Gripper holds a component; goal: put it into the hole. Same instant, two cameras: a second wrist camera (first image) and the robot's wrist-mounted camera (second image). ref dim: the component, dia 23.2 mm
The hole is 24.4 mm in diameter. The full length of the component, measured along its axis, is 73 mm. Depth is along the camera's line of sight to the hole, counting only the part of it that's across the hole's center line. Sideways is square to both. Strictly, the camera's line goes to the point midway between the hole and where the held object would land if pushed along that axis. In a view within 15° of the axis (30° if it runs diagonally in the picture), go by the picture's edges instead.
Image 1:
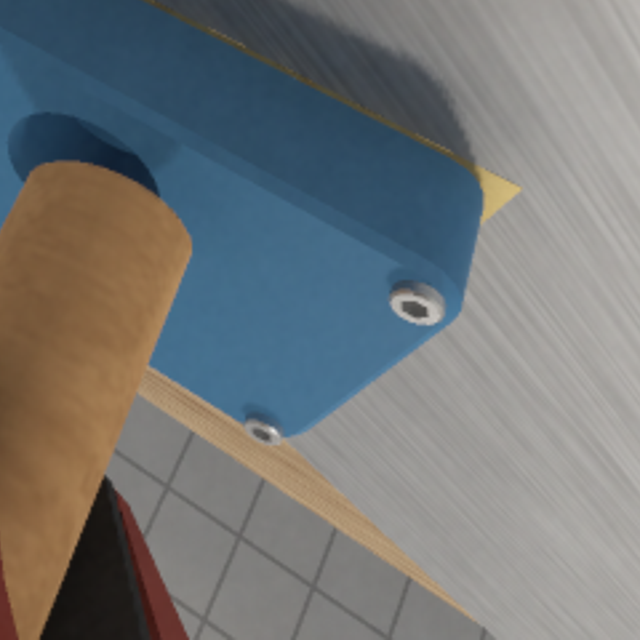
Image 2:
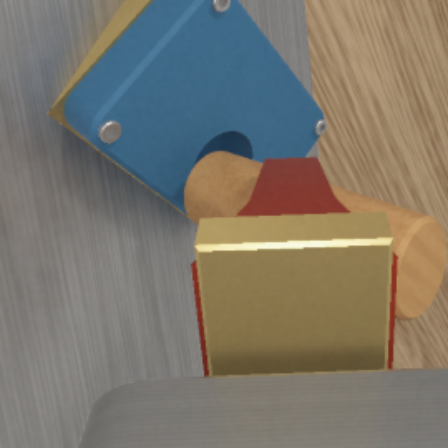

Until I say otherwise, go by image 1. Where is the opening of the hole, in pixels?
(80, 175)

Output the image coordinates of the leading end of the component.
(110, 209)

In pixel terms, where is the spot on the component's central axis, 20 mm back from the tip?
(48, 344)

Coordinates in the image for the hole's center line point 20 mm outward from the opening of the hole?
(17, 280)

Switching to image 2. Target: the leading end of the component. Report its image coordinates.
(212, 187)

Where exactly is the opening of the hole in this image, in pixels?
(223, 166)

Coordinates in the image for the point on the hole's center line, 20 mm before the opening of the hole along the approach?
(262, 191)

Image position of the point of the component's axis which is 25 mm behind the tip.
(269, 209)

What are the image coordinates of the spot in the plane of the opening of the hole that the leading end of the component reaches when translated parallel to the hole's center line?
(198, 177)

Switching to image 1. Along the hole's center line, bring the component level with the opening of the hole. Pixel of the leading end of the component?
(133, 168)

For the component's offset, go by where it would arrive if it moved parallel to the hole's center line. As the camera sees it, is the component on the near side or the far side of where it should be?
the near side

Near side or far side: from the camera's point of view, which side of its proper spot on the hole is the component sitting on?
Near side

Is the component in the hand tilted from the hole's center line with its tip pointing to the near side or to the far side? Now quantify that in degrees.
9° to the near side

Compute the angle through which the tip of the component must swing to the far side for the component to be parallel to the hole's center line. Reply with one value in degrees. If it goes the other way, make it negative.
9

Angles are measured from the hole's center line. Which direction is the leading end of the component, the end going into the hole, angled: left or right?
left

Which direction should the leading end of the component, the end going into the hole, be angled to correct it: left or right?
right

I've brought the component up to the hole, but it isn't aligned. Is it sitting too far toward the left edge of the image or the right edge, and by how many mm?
The right edge, 5.8 mm

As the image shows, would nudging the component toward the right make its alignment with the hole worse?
Yes
